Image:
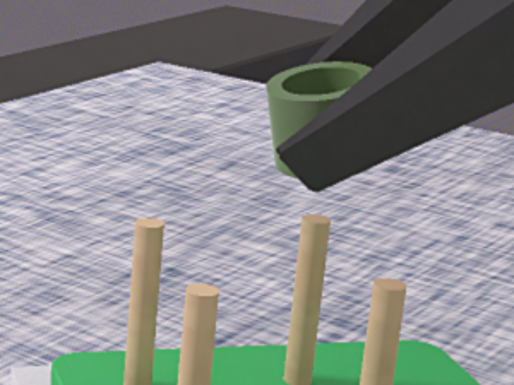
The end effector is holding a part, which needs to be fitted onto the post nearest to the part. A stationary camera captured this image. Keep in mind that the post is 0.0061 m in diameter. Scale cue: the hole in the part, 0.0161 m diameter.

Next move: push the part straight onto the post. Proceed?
Not yet. Tilt the part's top 11° to the right and 8° further from the camera, pivoting on its lower end. Then guide it straight on.

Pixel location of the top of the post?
(316, 218)

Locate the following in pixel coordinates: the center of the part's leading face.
(328, 159)

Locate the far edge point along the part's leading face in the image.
(329, 138)

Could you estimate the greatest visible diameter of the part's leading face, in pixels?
108 px

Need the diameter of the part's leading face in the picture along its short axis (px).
42 px

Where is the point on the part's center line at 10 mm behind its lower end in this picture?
(324, 115)

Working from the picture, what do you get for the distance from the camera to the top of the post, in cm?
30.5 cm

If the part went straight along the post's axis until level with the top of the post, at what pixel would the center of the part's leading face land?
(321, 216)
